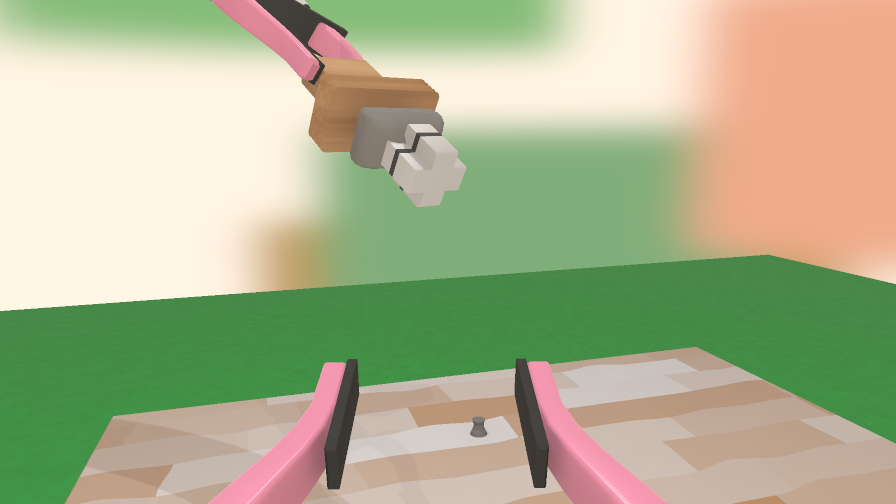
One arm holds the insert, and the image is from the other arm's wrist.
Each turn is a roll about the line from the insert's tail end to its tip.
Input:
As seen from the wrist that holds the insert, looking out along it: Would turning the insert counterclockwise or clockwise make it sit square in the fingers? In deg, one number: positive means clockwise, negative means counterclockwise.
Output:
-20.6
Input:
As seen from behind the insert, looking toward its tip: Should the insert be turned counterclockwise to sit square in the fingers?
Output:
Yes
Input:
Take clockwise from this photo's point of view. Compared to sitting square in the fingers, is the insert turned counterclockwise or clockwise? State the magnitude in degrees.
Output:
20.6° counterclockwise
